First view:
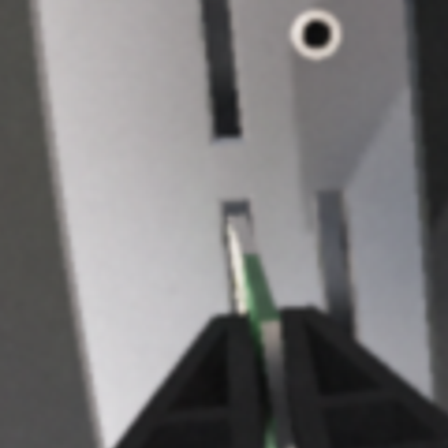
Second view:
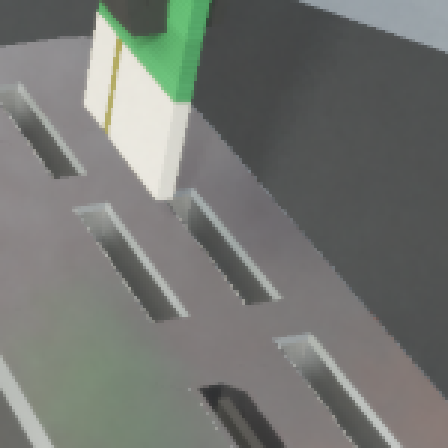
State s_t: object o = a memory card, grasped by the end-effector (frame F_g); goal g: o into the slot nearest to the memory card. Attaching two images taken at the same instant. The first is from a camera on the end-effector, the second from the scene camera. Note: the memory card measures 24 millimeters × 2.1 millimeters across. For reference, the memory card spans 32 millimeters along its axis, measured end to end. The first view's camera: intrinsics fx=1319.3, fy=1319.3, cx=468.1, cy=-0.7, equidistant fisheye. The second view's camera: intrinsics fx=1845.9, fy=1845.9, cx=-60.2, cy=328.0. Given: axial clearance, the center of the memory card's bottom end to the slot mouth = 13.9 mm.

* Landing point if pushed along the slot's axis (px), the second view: (118, 243)
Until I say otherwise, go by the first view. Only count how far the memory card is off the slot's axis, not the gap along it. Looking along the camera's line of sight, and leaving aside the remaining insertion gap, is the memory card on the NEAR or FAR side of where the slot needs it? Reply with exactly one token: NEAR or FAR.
NEAR
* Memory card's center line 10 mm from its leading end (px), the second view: (138, 79)
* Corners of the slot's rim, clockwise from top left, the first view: (221, 204), (249, 201), (269, 375), (242, 378)
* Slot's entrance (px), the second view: (128, 259)
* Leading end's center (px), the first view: (247, 306)
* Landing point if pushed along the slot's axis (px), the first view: (243, 265)
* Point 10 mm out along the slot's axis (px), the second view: (134, 193)
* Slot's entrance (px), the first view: (245, 292)
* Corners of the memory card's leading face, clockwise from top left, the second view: (83, 105), (98, 104), (172, 199), (156, 201)
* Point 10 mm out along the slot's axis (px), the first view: (248, 322)
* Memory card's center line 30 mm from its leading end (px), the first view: (280, 417)
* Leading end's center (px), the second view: (126, 150)
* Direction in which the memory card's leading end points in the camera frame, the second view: [-0.09, 0.81, 0.58]
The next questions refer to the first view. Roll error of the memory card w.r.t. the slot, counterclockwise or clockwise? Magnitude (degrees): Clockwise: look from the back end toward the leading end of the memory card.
0 deg
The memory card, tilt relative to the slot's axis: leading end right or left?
Left
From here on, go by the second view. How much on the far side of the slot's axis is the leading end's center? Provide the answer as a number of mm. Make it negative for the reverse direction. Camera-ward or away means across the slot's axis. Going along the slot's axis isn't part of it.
3.6
